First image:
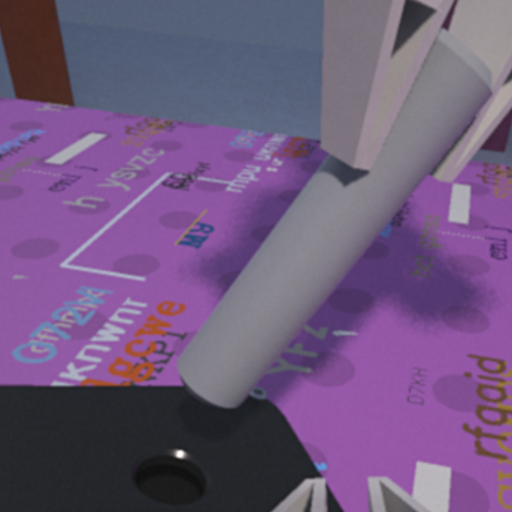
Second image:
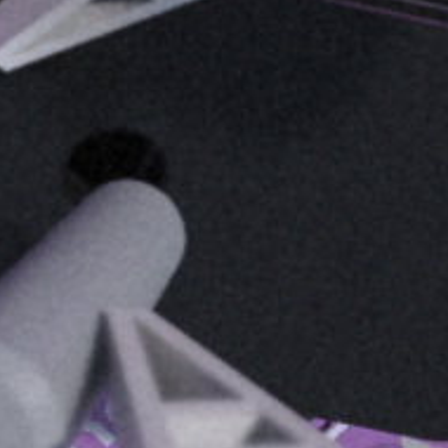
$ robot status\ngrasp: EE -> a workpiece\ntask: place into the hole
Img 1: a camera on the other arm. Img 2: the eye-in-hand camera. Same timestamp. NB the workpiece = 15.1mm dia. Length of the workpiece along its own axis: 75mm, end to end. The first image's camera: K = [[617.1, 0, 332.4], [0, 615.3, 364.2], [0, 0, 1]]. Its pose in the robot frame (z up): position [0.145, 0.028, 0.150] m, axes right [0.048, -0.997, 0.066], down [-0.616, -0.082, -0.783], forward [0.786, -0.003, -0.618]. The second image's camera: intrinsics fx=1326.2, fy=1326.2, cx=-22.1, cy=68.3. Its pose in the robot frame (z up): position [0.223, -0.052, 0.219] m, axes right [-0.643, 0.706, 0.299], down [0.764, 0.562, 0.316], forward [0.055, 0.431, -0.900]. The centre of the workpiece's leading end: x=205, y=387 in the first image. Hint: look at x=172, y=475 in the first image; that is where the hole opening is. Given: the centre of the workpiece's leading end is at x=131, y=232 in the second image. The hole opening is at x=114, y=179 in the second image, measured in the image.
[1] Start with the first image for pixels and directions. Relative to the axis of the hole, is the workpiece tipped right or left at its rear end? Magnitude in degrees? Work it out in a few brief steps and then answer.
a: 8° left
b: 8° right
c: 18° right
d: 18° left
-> Tip at x=205, y=387
50 mm back along its center line: x=365, y=180
If it were straight, that would be at x=280, y=135
The difference has a component of 96.9 px right
At about 6.12 px/mm, that's 96.9 / 6.12 = 15.8 mm
Its rear end leans asin(15.8 / 50) = 18° that way, so its tip points left
=> c
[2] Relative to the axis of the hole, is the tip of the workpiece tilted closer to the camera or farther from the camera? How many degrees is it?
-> closer, 4°
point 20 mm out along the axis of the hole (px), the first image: x=193, y=403
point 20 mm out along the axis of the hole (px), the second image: x=128, y=228
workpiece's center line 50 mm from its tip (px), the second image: x=42, y=345
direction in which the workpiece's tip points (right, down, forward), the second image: [0.29, -0.11, 0.95]
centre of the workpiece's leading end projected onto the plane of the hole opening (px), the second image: x=112, y=169
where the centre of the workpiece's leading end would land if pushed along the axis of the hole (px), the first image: x=177, y=480
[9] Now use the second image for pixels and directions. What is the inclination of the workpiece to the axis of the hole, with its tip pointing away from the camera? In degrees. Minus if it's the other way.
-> 13
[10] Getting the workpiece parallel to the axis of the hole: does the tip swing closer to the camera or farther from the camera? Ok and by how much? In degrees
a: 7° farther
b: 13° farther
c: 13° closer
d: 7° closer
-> c
